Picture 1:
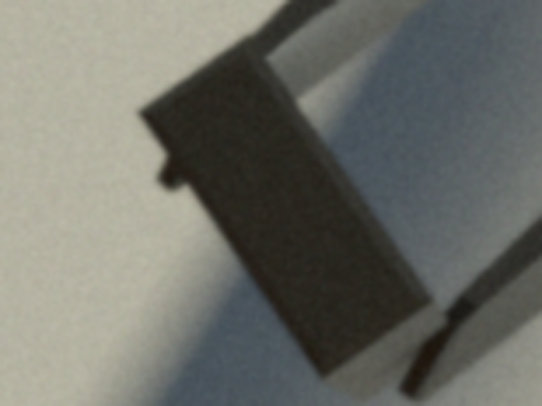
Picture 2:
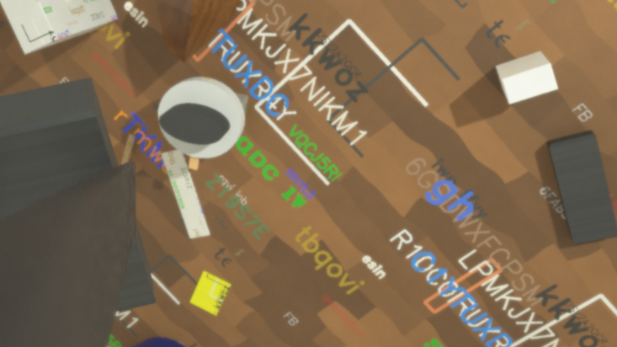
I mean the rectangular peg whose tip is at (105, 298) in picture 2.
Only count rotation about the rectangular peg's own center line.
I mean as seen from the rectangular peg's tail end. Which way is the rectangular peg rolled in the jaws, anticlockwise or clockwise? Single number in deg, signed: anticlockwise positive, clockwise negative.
14
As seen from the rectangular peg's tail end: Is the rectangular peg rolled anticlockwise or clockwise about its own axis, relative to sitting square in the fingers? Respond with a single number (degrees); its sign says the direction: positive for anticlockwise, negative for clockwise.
14
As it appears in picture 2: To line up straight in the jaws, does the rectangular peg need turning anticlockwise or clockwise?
clockwise
